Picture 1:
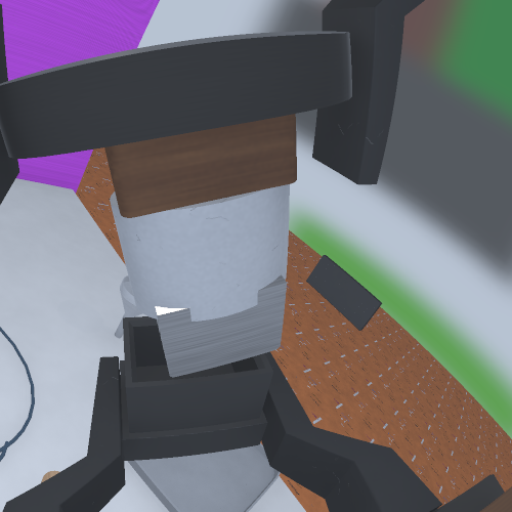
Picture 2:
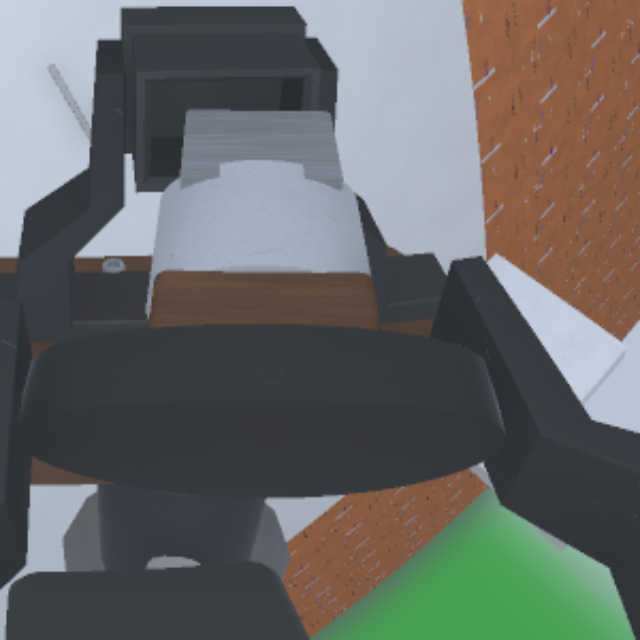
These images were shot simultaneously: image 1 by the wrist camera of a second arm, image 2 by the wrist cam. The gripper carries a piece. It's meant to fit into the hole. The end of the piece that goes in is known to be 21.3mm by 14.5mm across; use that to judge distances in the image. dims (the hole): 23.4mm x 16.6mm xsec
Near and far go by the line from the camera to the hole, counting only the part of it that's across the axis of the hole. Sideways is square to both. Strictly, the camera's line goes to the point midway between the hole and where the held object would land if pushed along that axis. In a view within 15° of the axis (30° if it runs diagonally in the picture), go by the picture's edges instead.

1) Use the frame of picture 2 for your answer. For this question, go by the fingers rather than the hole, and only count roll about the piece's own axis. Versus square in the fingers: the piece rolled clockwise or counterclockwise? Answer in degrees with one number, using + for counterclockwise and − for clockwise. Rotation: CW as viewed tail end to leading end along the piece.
0
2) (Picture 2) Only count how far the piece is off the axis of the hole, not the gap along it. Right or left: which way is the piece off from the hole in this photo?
It's off to the right.
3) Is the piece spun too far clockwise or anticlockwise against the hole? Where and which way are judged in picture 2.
anticlockwise
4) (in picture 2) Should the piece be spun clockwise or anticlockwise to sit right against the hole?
clockwise
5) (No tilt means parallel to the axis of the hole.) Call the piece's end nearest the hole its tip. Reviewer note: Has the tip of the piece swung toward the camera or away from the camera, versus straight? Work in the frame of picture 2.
The tip has swung 2° toward the camera.
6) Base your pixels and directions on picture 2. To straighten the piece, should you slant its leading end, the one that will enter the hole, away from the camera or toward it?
away
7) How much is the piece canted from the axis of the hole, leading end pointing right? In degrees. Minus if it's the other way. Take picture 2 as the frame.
+11
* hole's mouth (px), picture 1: [192, 344]
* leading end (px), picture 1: [216, 338]
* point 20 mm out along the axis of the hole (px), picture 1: [198, 257]
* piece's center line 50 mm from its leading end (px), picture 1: [186, 67]
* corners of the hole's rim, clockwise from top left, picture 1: [133, 323], [236, 314], [259, 365], [137, 378]
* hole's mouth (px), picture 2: [226, 132]
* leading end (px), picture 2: [256, 148]
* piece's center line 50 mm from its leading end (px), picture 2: [262, 428]
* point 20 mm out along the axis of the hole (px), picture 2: [250, 205]
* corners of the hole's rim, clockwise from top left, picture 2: [151, 84], [305, 81], [295, 175], [150, 180]
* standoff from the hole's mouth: 2.4 mm
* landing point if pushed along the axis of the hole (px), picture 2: [253, 141]
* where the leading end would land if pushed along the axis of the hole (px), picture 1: [215, 347]
